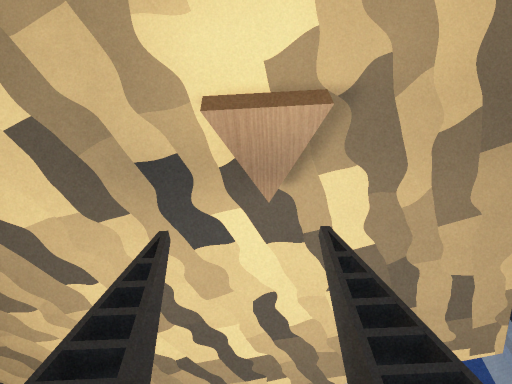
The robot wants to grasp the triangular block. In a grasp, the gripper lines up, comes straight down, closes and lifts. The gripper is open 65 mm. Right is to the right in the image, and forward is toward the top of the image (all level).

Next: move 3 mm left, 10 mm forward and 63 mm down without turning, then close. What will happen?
A finger hits the triangular block on the way in.

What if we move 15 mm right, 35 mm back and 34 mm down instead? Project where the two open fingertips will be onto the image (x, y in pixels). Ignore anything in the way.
(214, 230) and (325, 226)

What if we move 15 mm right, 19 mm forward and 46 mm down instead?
(207, 138) and (336, 135)

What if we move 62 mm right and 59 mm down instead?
(294, 153) and (406, 151)

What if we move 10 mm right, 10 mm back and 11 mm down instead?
(198, 230) and (333, 226)

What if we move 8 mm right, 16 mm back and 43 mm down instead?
(201, 196) and (315, 193)

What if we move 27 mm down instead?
(177, 194) and (309, 190)

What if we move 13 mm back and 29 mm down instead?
(182, 210) and (306, 206)
